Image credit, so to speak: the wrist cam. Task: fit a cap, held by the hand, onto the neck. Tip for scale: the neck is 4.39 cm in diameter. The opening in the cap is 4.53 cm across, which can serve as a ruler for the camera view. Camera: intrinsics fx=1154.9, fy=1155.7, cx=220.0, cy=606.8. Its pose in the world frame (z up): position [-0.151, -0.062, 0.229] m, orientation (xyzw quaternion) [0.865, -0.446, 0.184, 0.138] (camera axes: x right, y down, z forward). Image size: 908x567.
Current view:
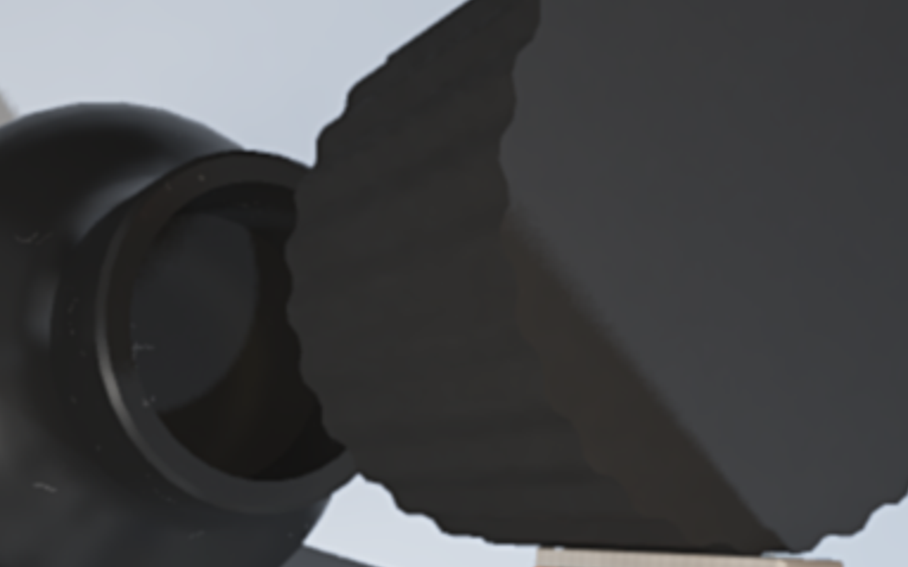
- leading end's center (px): (513, 291)
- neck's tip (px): (267, 333)
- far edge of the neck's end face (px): (404, 297)
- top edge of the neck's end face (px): (223, 157)
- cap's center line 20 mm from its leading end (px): (662, 249)
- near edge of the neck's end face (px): (112, 374)
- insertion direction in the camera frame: [-0.44, -0.07, 0.89]
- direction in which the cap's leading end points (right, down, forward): [-0.38, -0.08, 0.92]
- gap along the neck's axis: 34.2 mm
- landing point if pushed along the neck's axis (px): (331, 337)
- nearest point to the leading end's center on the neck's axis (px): (439, 284)
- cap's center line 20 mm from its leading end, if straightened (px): (674, 250)
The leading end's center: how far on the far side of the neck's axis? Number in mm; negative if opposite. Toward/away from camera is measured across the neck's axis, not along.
8.8
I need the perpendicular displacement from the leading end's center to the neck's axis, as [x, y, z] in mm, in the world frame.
[-5.5, 7.2, 0.0]
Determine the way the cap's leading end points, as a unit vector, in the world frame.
[0.04, -0.05, -1.00]
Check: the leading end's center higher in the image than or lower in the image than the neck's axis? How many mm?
2.4 mm lower
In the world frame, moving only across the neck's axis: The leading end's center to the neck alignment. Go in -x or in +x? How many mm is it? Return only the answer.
5.5 mm -x
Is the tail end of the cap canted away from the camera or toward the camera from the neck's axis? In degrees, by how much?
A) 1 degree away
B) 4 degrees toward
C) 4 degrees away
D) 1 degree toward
B
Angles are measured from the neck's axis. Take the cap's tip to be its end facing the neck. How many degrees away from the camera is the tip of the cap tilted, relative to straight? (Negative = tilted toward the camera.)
4°
